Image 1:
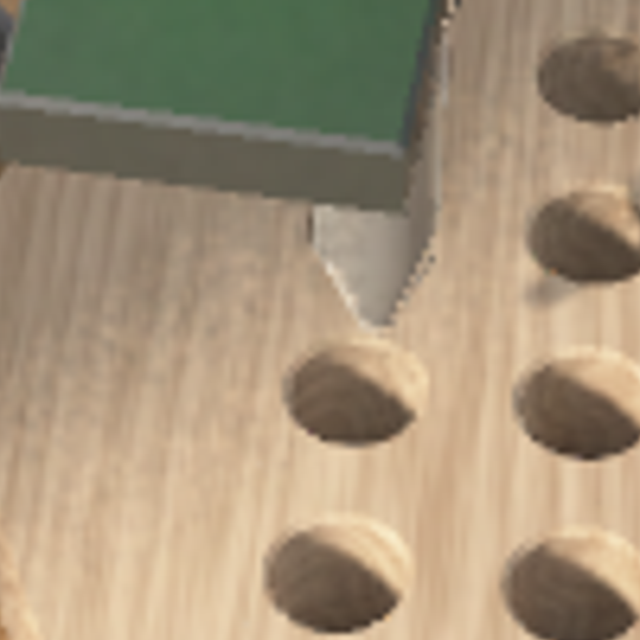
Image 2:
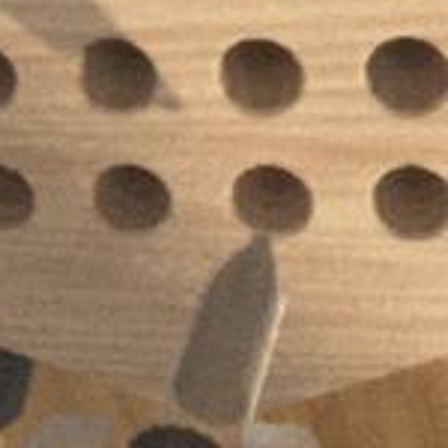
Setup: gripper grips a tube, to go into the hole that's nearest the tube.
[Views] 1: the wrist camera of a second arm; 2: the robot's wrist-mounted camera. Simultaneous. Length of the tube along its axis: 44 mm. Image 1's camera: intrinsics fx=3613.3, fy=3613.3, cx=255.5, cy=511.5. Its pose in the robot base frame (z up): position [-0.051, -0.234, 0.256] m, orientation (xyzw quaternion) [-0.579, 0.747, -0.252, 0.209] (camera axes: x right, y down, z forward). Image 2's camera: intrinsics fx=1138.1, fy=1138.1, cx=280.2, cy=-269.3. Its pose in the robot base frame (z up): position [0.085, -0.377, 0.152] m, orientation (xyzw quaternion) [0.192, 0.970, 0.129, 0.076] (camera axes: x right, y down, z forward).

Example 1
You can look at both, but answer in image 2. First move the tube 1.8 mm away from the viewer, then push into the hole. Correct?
Not yet. Swing the tube's tail end 7° to the right, pivoting on its tip. Then make that move, and guide it straight in.

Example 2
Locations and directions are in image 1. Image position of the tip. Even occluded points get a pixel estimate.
(376, 326)

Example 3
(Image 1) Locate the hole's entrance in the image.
(355, 389)

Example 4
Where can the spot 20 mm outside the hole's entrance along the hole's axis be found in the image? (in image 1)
(355, 229)

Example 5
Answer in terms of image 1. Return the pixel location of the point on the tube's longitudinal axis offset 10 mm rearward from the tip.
(377, 233)

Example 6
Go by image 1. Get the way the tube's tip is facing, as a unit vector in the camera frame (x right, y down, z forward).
[0.02, 0.71, 0.70]

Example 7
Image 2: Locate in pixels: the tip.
(263, 236)

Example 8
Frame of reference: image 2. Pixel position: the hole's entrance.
(269, 202)

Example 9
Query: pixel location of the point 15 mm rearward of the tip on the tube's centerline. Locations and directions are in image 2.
(233, 326)

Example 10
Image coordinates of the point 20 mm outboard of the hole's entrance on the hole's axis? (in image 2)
(251, 314)

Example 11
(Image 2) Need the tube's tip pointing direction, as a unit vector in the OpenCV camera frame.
[0.22, -0.29, 0.93]

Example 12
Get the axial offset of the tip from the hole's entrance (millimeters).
8.8

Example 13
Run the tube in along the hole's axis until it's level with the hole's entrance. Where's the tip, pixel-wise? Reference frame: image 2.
(270, 191)

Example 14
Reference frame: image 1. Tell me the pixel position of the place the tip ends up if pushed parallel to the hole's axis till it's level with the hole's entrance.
(376, 394)

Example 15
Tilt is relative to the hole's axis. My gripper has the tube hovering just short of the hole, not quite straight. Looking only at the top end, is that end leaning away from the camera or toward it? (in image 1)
Away from the camera.

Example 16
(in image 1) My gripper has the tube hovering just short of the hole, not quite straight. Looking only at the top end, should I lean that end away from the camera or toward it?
Toward the camera.
